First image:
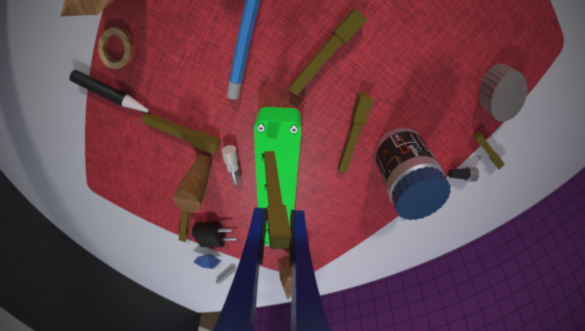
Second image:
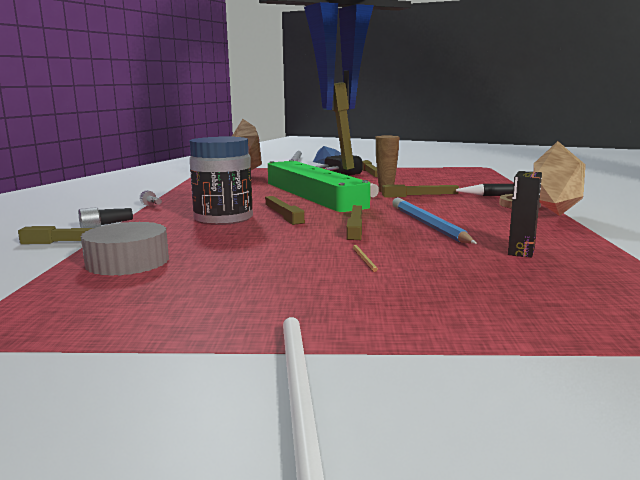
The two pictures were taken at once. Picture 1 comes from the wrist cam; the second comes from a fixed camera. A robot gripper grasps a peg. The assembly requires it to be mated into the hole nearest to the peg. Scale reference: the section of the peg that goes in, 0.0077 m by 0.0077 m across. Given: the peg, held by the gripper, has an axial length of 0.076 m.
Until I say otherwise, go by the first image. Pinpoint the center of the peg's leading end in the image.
[269, 155]
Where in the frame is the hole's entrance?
[266, 157]
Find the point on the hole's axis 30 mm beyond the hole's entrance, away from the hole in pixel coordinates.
[263, 183]
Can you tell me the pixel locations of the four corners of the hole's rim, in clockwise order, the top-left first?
[261, 153], [272, 153], [272, 161], [261, 161]
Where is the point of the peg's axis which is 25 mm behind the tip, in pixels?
[272, 178]
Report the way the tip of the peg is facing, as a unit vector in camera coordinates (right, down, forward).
[-0.15, -0.63, 0.76]
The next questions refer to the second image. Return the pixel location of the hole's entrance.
[345, 178]
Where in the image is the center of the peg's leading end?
[348, 168]
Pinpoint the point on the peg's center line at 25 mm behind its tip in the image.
[345, 141]
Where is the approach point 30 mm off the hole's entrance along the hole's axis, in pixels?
[345, 146]
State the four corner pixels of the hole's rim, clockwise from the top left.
[339, 178], [346, 177], [351, 178], [343, 179]
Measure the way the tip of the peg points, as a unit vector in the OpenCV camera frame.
[0.15, 0.93, 0.34]
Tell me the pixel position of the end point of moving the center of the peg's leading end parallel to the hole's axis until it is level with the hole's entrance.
[348, 180]
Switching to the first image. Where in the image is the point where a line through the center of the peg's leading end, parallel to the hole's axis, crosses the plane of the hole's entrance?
[270, 146]
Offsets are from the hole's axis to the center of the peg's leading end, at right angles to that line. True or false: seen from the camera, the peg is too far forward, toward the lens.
True
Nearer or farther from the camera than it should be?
nearer
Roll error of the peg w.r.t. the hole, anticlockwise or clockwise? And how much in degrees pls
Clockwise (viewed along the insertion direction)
Unclear from this view: probably between 20° clockwise and 11° anticlockwise. I'd look again from closer, or from another side.
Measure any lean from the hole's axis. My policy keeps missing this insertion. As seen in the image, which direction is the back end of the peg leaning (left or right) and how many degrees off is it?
Right, 9 degrees
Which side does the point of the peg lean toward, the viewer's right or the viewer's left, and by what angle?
The viewer's left, 9°
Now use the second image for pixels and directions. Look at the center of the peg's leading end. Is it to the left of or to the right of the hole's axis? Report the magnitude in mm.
3 mm right
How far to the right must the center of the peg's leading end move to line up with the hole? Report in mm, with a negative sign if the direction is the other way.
-3
